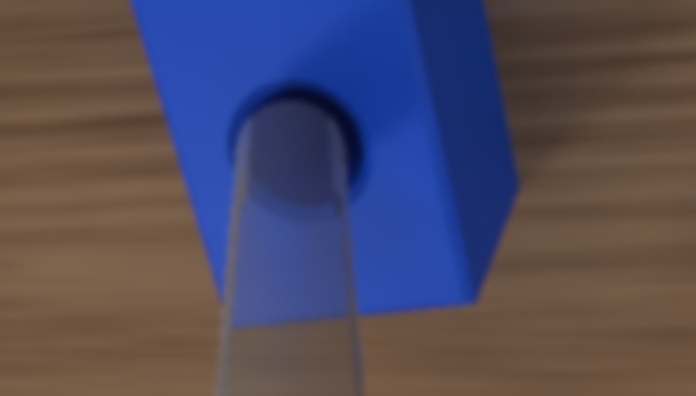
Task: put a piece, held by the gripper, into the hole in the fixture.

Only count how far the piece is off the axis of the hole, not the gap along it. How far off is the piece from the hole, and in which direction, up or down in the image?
2.4 mm up

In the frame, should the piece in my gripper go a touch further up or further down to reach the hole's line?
down

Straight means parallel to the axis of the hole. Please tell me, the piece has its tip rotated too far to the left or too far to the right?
Too far to the left.

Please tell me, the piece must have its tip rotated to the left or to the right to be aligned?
To the right.

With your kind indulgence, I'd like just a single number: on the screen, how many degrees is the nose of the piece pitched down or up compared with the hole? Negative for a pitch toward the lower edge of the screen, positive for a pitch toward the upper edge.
+2°

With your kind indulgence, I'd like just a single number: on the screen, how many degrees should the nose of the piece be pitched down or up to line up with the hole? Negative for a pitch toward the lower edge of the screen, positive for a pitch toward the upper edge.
-2°
